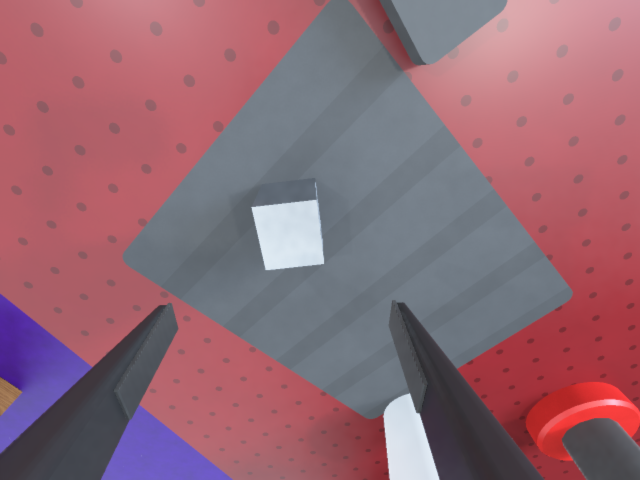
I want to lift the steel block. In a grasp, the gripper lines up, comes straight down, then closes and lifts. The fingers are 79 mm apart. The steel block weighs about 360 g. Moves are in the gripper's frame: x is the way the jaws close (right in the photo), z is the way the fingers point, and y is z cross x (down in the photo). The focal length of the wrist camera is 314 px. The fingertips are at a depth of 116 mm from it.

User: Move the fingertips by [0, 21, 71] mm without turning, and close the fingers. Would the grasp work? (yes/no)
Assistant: no

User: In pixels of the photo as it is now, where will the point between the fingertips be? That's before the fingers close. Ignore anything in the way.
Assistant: [293, 262]
